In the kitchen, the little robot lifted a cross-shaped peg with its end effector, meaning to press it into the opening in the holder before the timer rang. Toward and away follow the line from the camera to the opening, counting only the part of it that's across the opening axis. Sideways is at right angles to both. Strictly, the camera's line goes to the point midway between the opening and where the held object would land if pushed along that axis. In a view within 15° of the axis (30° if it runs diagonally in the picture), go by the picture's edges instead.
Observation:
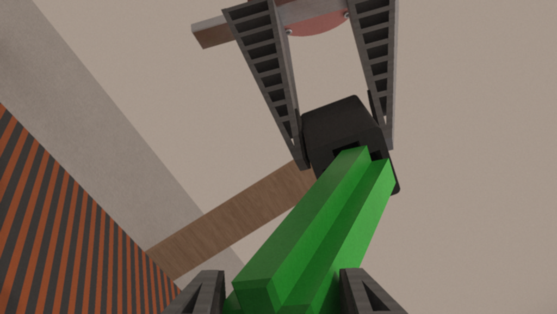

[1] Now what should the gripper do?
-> Swing the cross-shaped peg's back end 19° right and 10° away from the camera, pivoting on its tip. Move the cross-shaped peg 2.6 mm left and 0.8 mm away from the camera. Then slide it straight in.
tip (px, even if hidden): (363, 175)
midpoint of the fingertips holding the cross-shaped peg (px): (282, 291)
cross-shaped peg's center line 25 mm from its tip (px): (347, 201)
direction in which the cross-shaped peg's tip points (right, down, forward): [0.37, -0.31, 0.87]
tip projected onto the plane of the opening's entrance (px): (360, 167)
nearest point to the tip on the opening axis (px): (357, 179)
